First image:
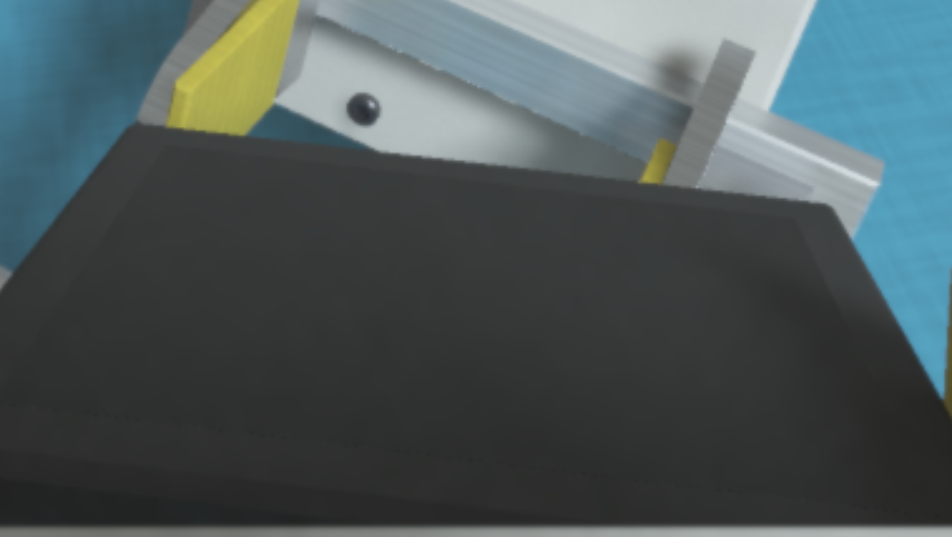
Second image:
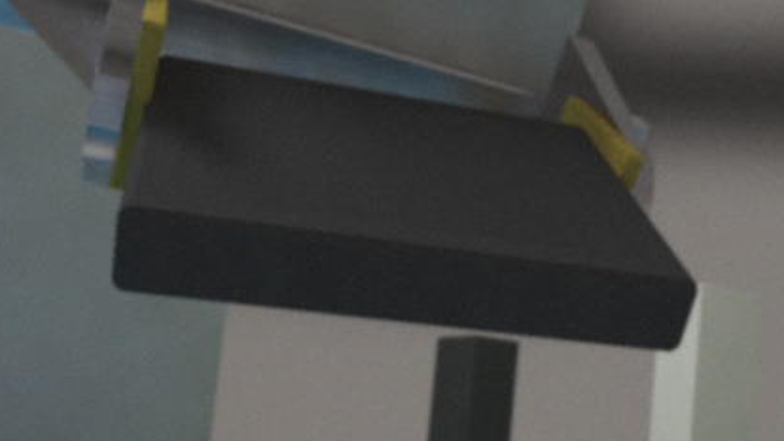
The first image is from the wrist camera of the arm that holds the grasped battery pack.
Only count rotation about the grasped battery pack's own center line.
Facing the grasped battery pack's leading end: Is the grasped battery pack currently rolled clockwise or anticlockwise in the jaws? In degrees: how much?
6 degrees anticlockwise
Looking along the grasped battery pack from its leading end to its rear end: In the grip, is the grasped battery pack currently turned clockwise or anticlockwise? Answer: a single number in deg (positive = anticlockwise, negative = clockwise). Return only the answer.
6
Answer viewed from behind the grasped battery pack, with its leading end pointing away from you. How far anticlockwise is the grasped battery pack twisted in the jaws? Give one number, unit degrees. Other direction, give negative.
-6
